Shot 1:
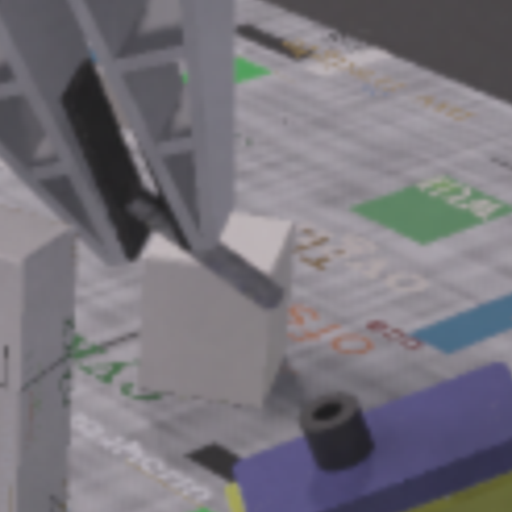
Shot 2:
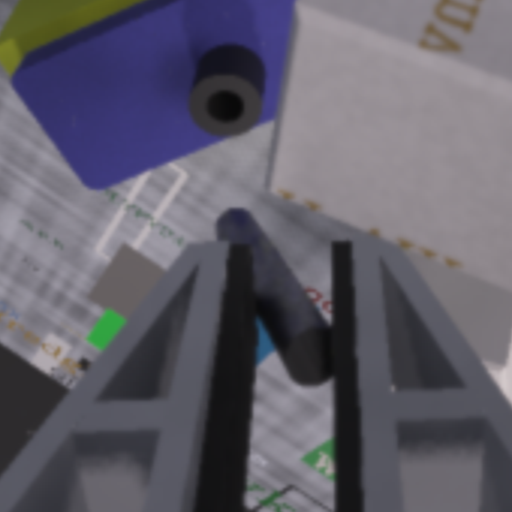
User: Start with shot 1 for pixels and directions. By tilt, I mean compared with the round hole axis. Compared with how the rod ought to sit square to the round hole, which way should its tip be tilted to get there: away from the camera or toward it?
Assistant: Toward it
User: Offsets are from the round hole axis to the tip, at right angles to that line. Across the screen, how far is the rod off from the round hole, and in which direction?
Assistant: 2 mm to the left
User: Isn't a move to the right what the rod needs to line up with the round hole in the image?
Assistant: Yes
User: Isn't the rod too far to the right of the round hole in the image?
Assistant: No
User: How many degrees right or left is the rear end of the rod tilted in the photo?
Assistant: 25° left.
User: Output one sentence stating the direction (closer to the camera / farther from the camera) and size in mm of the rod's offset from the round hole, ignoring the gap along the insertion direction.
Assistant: The rod is 4 mm farther from the camera.
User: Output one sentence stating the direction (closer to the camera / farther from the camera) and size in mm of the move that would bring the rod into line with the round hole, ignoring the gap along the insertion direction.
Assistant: Move it 4 mm closer to the camera.
